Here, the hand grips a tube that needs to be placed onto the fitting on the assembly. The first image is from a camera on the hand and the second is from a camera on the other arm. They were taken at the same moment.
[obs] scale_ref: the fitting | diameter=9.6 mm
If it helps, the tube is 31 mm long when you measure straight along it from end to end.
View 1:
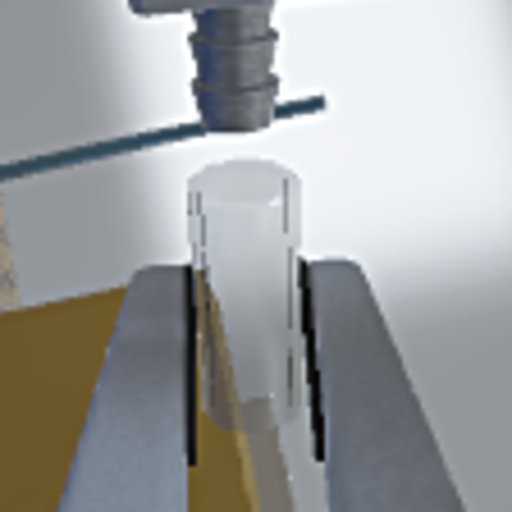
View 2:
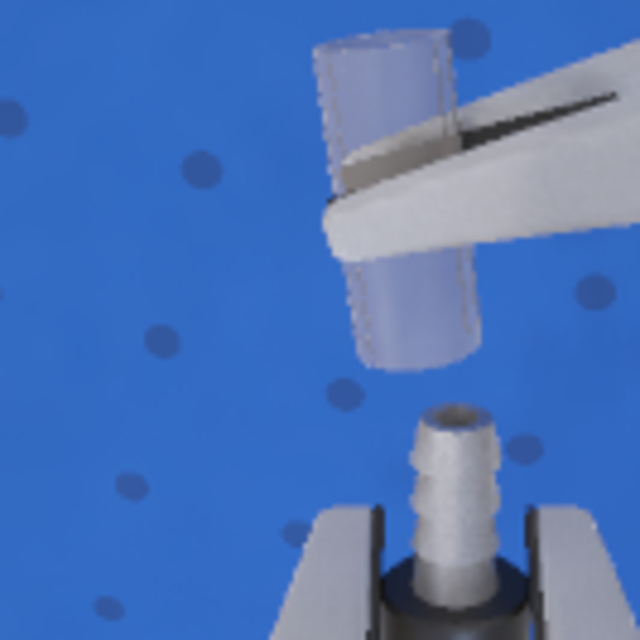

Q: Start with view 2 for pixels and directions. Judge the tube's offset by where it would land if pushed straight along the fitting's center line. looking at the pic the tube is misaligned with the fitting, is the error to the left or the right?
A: to the left
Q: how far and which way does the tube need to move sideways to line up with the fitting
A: 3.7 mm right
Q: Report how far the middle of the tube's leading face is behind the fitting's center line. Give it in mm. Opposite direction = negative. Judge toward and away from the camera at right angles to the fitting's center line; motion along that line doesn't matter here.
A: -0.4
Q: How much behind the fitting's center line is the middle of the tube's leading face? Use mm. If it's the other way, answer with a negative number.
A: -0.4
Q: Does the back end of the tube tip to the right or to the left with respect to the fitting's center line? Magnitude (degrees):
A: Left, 6°
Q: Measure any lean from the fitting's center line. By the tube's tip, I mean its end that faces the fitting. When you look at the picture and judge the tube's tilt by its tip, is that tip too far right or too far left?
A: The tip is too far right.
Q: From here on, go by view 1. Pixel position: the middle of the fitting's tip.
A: (236,123)
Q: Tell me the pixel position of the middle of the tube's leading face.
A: (242,181)
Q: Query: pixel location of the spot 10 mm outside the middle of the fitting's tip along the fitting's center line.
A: (240,210)
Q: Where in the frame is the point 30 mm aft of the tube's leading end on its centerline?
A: (252,395)
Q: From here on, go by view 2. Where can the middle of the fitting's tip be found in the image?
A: (456,417)
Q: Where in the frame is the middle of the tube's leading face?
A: (419,347)
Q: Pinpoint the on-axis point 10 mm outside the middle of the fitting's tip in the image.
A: (456,326)
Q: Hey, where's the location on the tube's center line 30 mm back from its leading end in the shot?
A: (382,49)
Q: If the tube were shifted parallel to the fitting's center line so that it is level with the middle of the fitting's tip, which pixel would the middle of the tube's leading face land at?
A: (420,419)
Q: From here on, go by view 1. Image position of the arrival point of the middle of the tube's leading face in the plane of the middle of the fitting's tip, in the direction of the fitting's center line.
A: (240,113)
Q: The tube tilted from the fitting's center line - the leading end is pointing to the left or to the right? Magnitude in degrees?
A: 0°
